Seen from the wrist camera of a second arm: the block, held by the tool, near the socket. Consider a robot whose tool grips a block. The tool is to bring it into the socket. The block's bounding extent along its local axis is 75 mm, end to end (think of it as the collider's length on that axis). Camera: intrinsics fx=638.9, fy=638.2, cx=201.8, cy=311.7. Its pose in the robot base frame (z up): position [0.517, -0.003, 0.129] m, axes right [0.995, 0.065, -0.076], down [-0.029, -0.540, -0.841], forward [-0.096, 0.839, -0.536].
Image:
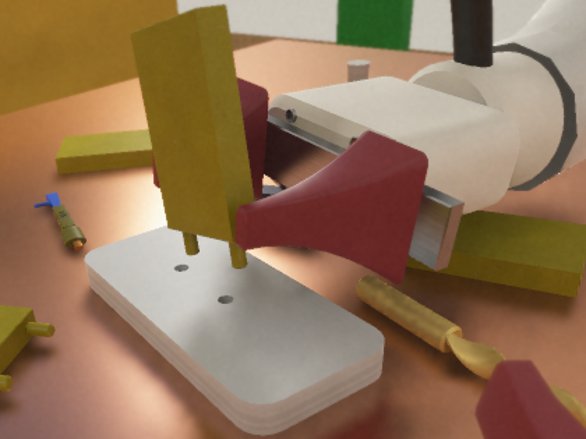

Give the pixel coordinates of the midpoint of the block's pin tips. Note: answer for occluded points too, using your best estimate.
[215, 260]
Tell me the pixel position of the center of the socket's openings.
[202, 282]
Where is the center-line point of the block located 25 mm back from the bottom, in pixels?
[202, 186]
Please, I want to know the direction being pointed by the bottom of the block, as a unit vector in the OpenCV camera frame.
[0.17, 0.93, 0.34]
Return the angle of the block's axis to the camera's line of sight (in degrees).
75
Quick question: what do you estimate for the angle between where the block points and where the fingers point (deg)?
91
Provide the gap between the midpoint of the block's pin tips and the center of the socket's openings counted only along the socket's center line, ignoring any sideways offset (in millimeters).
16.8
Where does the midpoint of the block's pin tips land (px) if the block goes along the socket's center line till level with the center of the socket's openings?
[218, 302]
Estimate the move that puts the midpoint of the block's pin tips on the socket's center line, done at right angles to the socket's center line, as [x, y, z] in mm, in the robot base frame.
[-6.5, 14.4, 0.0]
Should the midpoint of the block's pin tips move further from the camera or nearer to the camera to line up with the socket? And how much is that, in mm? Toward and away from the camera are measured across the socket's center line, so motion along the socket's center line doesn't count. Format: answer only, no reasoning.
14.9 mm further
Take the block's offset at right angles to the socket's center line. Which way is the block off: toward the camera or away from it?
Toward the camera, 14.9 mm.
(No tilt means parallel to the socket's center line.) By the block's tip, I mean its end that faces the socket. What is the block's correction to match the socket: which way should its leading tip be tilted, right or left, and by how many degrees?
Left, 5 degrees
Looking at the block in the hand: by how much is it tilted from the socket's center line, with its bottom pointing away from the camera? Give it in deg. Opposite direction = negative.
-13
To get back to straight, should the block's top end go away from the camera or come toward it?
Toward
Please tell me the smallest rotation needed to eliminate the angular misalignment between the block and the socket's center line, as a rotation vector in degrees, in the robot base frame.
[12, 6, 0]
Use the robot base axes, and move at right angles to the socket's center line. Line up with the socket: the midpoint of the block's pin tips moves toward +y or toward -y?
+y
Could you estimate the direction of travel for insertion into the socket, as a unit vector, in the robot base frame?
[0.00, 0.00, -1.00]
